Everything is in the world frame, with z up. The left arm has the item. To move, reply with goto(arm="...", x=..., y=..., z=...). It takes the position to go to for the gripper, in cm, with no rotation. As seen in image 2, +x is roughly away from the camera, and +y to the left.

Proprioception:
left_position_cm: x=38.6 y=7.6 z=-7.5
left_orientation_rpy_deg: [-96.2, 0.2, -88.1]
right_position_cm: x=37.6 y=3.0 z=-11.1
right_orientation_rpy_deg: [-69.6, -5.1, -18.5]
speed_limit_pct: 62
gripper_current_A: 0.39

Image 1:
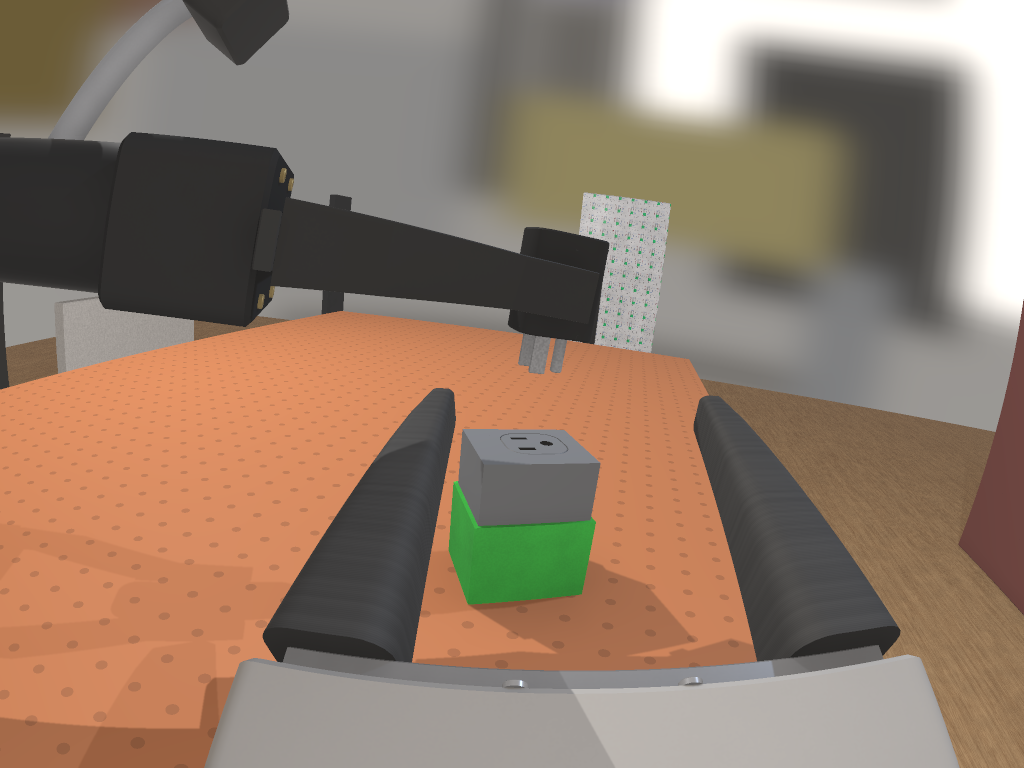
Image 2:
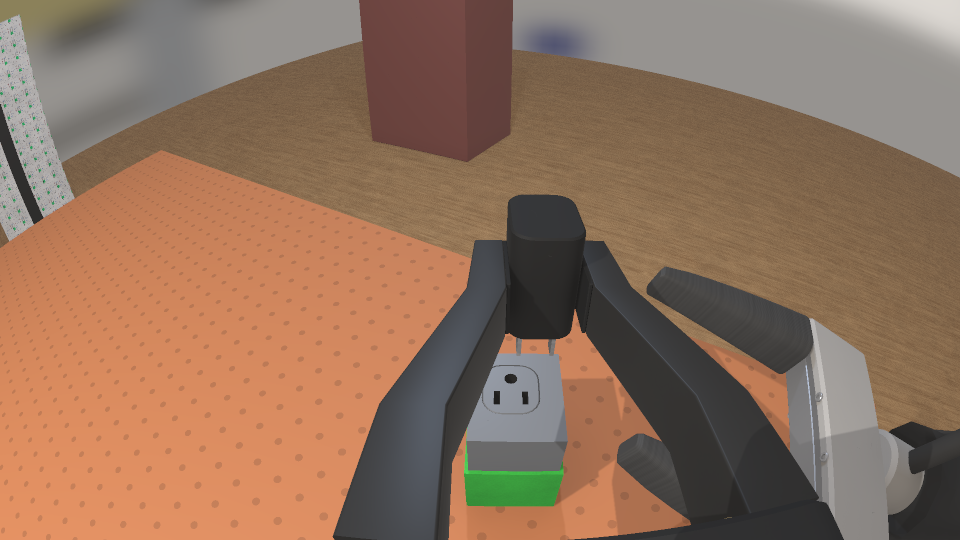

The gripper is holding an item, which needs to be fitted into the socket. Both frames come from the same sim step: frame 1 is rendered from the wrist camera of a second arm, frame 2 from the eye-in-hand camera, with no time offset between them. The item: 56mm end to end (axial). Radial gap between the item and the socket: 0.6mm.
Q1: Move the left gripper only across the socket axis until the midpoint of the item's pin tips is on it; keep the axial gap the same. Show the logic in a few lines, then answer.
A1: Now at x=38.6 y=7.6 z=-7.5
Move by x=0.3 y=0.7 z=0.0
x: 38.6 + 0.3 = 38.9
y: 7.6 + 0.7 = 8.3
z: -7.5 + 0.0 = -7.5
Answer: goto(arm="left", x=38.9, y=8.3, z=-7.5)
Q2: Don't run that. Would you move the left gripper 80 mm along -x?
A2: goto(arm="left", x=30.6, y=7.6, z=-7.5)
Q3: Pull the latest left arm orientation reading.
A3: [-96.2, 0.2, -88.1]
